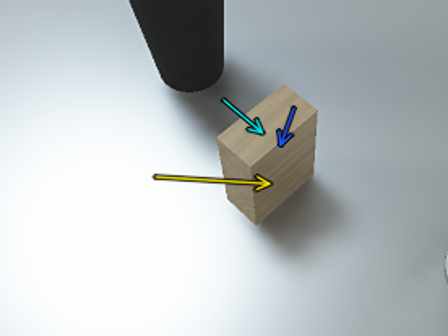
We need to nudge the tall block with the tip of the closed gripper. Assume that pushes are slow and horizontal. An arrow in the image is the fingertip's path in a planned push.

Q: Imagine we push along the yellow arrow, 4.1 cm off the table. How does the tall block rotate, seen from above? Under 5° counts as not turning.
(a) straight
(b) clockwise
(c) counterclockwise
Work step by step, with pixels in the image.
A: The push goes from [155, 176] to [269, 183].
In the image, it goes mostly right.
The center of mass is at [269, 157]. Projected to the push's height, it's at [269, 150].
The push's line passes below the center of mass.
Pushing right, below the center of mass, turns it counterclockwise.
Answer: c
